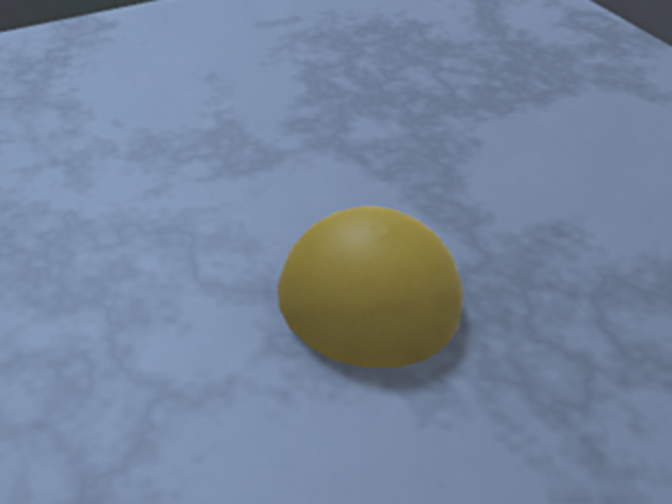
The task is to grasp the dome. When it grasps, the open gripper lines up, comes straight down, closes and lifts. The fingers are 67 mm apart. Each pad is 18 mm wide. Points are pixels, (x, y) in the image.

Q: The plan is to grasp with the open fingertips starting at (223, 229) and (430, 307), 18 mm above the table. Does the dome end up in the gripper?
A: No
